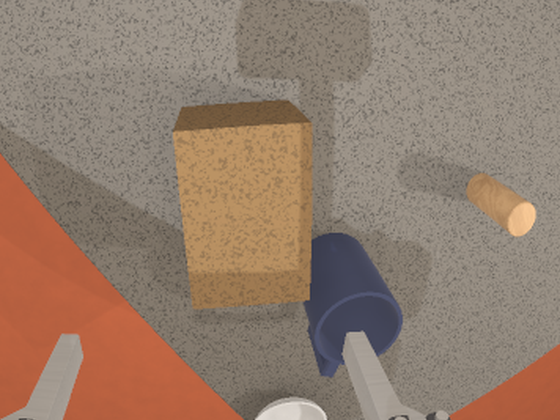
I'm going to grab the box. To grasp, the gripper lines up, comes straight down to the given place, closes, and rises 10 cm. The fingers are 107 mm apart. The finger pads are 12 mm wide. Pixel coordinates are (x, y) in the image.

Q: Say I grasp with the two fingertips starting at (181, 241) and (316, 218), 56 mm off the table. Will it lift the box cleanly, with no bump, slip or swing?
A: Yes
